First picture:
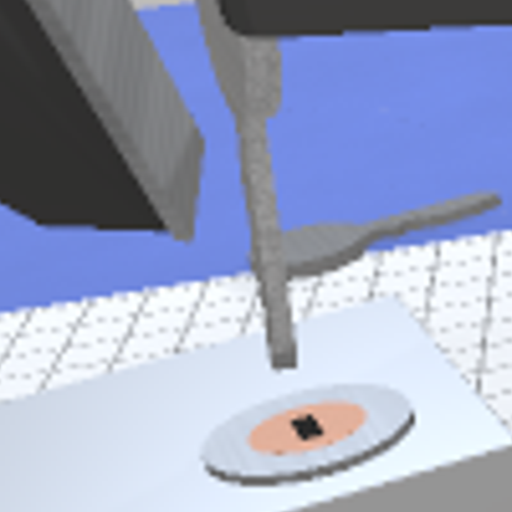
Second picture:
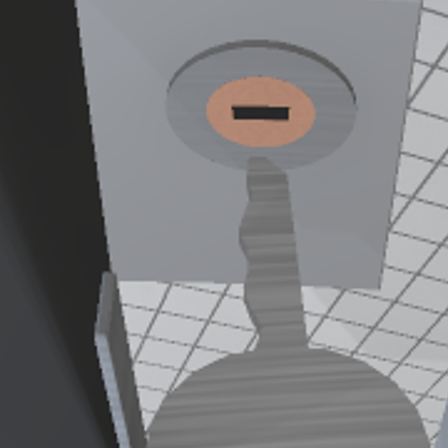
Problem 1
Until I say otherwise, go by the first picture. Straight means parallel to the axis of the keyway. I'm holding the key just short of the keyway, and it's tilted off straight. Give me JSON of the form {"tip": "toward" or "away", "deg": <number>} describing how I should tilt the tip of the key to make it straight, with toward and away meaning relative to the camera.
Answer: {"tip": "toward", "deg": 7}
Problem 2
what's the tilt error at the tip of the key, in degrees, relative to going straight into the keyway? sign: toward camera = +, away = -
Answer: -7°
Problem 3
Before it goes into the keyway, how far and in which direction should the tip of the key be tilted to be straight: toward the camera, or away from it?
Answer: 7° toward the camera
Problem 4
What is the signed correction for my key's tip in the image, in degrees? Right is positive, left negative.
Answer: 6°
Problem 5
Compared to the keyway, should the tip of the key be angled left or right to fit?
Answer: Right.
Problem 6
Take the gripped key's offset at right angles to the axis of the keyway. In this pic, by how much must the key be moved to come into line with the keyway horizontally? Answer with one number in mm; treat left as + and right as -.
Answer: -0.7 mm
